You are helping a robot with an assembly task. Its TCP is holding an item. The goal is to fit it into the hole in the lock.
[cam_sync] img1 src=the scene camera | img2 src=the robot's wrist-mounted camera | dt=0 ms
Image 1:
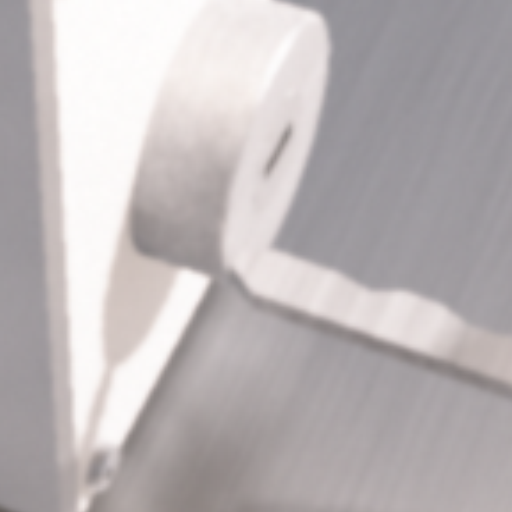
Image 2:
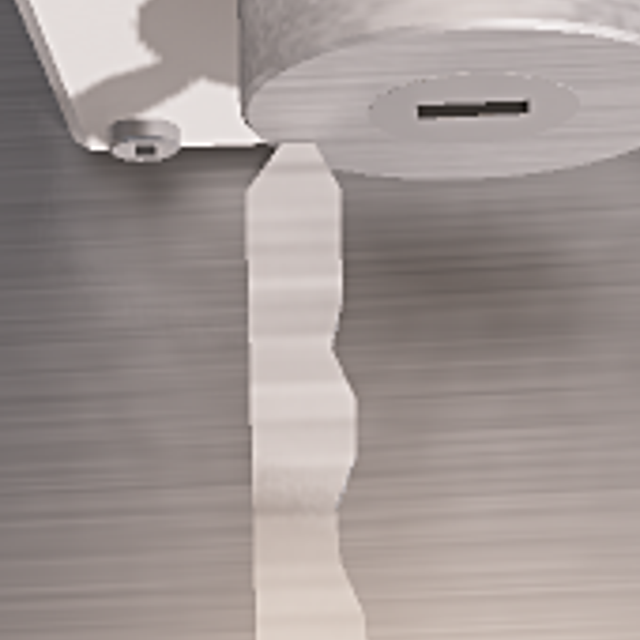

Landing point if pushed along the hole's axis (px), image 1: (233, 265)
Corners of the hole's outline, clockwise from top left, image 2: (416, 104), (529, 99), (529, 113), (417, 118)
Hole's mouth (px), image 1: (277, 151)
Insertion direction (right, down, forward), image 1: [-0.89, -0.29, 0.35]
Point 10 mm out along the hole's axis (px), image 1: (377, 184)
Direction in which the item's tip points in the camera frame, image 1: [-0.89, -0.29, 0.35]
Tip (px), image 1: (235, 266)
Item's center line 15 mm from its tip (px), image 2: (304, 391)
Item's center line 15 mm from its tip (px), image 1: (387, 319)
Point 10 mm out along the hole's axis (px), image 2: (480, 274)
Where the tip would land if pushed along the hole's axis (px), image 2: (297, 146)
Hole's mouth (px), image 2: (473, 109)
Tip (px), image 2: (297, 148)
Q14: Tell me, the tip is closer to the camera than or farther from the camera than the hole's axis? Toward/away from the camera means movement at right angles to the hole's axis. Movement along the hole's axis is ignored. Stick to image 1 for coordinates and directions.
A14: Closer
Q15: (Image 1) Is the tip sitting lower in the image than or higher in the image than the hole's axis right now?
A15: Lower
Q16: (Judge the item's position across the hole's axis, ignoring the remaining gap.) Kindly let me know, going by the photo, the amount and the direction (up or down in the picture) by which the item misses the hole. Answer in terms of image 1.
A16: Down, 11.6 mm
